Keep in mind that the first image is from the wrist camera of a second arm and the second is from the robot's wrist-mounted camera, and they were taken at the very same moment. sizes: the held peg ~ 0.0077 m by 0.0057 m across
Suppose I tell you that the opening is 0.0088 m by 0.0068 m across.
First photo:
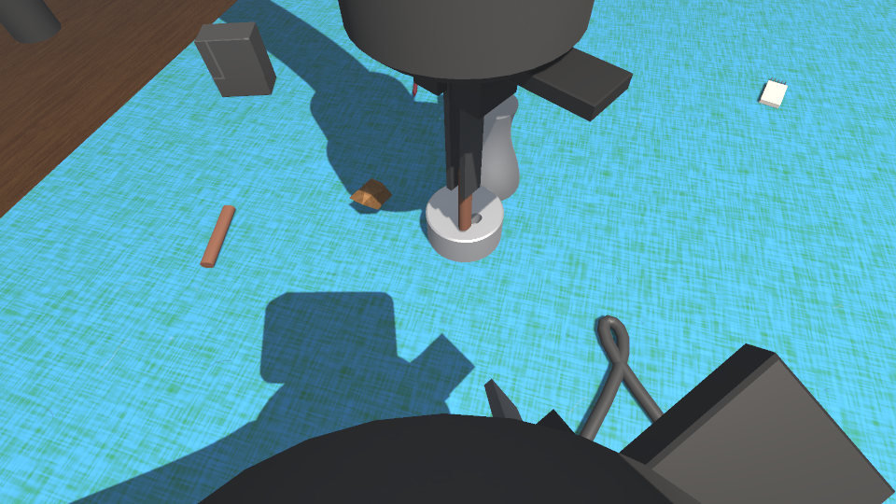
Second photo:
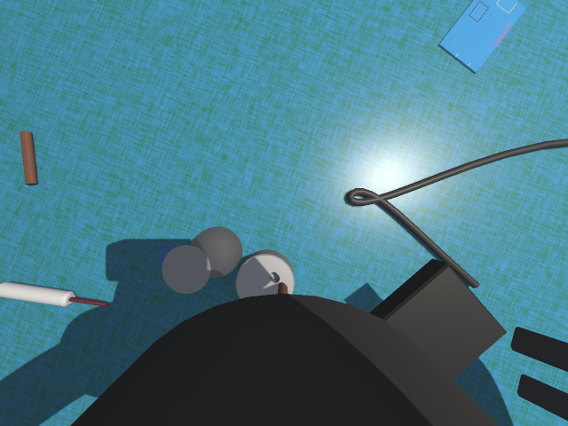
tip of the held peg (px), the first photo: (464, 226)
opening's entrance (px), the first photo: (474, 218)
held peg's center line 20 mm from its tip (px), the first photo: (465, 202)
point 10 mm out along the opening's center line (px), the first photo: (475, 207)
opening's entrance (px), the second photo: (274, 277)
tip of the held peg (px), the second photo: (282, 287)
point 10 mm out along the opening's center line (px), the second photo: (273, 281)
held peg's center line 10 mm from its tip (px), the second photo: (282, 292)
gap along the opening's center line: 2 mm
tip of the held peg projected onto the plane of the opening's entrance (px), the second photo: (282, 286)
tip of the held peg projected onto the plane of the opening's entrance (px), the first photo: (464, 228)
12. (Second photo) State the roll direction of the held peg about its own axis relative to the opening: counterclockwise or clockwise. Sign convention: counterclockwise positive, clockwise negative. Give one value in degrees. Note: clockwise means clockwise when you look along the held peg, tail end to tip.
+1
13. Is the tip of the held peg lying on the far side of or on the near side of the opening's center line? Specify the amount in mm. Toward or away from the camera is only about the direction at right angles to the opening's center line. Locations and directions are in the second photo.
far side, 6 mm
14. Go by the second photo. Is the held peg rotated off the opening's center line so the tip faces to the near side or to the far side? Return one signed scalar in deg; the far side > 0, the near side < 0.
0
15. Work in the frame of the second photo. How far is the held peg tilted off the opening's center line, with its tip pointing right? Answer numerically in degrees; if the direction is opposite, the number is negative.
0
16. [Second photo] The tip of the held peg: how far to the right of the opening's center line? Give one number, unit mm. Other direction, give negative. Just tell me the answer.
+7
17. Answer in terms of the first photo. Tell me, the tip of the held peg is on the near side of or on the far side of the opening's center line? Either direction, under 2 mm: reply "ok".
near side
